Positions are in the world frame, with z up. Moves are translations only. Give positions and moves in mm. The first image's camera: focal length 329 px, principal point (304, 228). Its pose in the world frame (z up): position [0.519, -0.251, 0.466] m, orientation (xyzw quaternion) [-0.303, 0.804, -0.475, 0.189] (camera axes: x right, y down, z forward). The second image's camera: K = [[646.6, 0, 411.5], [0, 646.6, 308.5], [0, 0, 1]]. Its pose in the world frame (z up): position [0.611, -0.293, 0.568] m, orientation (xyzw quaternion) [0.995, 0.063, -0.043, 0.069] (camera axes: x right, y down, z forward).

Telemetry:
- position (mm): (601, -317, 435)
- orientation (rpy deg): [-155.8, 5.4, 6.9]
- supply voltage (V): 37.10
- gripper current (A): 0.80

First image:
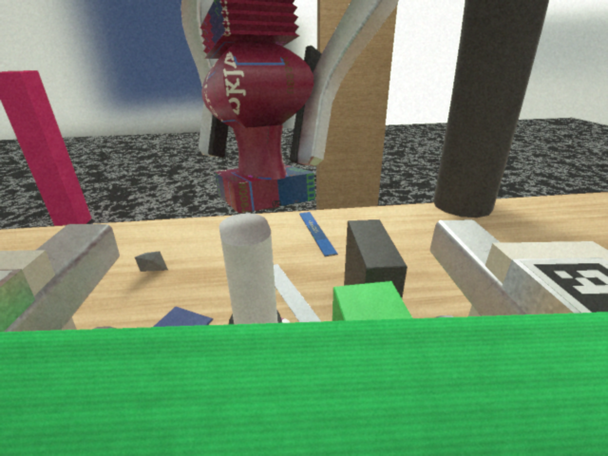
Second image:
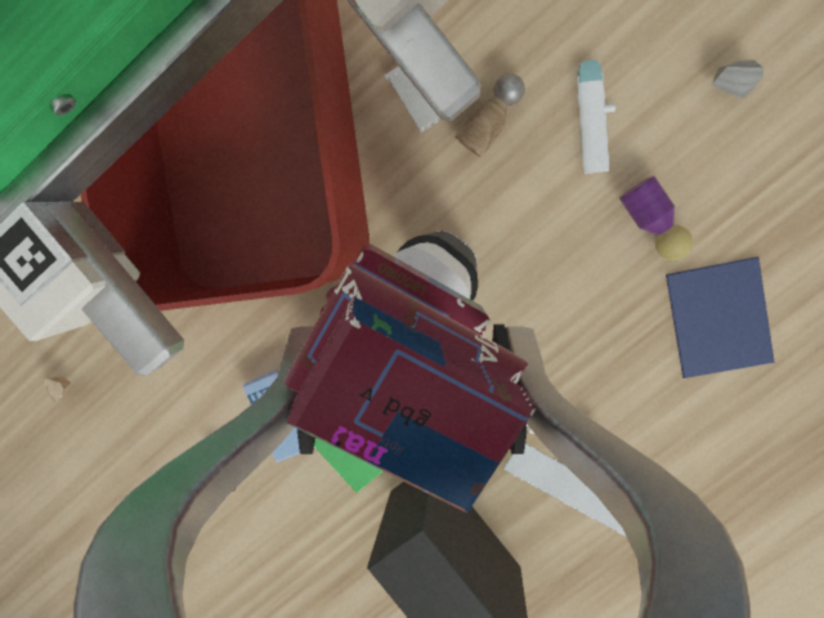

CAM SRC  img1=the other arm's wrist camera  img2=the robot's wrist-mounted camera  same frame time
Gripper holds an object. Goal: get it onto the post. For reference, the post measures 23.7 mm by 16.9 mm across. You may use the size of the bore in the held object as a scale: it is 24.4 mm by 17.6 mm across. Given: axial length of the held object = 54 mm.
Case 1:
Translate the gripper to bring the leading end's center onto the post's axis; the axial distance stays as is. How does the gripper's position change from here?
(4, 6, 0)
